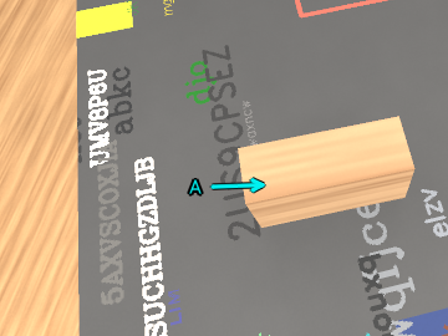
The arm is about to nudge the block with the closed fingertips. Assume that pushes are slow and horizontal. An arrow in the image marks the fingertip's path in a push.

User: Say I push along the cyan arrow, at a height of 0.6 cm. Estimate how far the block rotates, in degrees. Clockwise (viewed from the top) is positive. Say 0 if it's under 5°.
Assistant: 0

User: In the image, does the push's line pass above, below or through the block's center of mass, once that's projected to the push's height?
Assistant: Through it

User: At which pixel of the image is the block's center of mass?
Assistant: (327, 174)
